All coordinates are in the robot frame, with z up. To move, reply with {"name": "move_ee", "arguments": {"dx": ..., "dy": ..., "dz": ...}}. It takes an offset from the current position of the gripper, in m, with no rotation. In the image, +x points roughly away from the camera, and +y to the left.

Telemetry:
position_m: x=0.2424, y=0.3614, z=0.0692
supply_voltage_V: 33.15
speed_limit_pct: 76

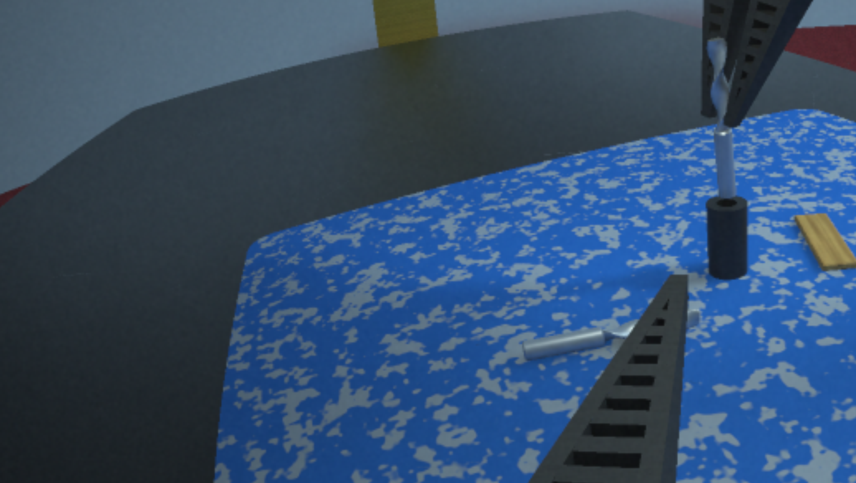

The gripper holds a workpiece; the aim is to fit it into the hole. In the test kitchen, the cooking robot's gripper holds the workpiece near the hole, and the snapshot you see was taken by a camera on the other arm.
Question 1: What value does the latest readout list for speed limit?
76%

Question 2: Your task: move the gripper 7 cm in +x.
{"name": "move_ee", "arguments": {"dx": 0.0700, "dy": 0.0000, "dz": 0.0000}}
